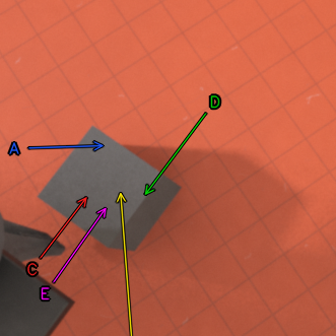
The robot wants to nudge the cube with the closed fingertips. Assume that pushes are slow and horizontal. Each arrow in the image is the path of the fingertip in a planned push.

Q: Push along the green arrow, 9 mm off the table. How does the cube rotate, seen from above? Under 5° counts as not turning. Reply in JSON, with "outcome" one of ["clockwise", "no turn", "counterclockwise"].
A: {"outcome": "clockwise"}
